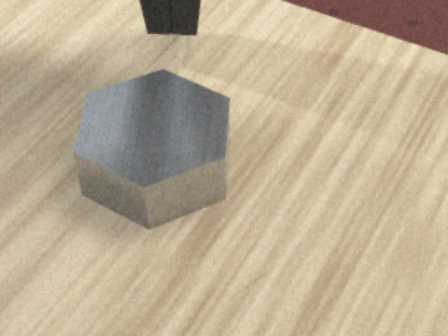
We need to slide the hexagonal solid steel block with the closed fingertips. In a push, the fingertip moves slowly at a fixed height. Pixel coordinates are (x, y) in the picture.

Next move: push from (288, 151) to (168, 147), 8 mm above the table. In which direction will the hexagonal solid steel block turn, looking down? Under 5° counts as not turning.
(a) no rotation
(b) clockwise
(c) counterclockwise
a
